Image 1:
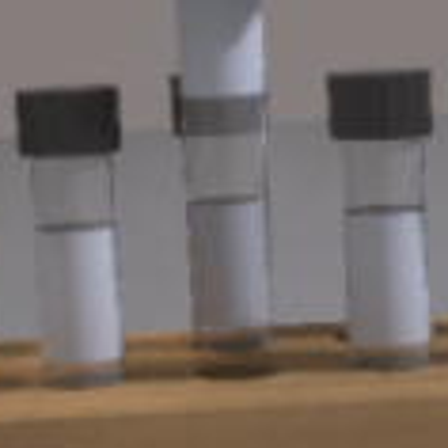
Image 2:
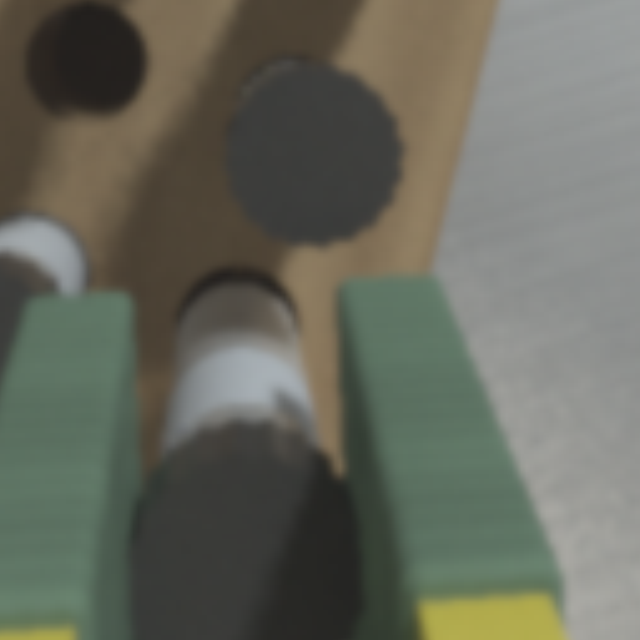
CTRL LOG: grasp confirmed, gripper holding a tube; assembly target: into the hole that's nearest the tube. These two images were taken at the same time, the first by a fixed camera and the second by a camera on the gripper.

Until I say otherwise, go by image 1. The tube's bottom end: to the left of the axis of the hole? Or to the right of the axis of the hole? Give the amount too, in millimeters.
0 mm
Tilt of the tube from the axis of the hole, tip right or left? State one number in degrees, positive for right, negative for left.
0
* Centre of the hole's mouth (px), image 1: (237, 372)
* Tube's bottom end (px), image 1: (236, 351)
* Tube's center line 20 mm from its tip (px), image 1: (227, 184)
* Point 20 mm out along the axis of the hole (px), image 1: (228, 205)
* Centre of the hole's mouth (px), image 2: (237, 328)
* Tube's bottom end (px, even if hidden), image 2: (236, 333)
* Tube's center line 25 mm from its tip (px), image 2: (239, 403)
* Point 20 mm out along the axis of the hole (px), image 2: (240, 379)
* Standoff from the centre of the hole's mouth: 2 mm
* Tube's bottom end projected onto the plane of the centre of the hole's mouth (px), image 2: (236, 328)
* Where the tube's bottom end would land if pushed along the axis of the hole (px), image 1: (237, 372)
